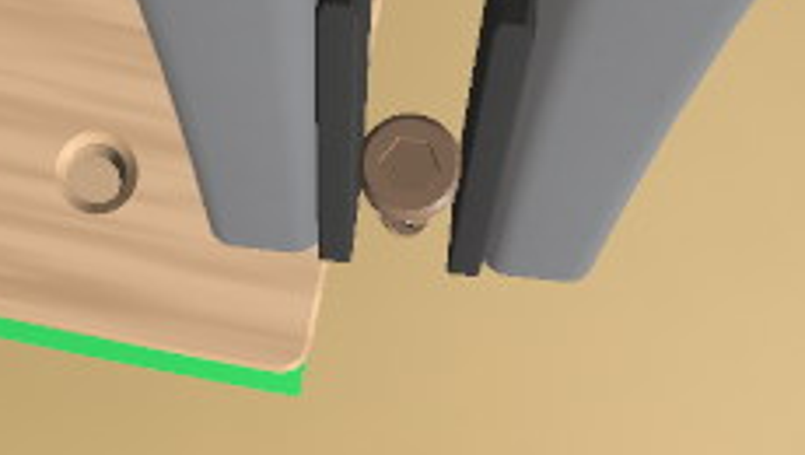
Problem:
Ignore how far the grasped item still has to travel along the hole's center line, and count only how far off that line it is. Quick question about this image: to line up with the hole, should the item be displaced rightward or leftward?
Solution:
It should be displaced leftward.

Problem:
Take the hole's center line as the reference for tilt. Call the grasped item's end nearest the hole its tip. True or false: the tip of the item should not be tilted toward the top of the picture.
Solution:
False

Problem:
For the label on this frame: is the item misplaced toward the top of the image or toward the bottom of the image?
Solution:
Bottom

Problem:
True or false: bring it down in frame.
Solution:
False

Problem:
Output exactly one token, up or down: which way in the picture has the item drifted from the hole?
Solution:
down

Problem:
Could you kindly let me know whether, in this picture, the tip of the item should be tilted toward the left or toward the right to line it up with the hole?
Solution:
The tip should be tilted toward the left.

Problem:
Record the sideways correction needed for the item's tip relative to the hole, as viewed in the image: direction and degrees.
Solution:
Left, 13°

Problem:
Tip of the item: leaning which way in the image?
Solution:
Right
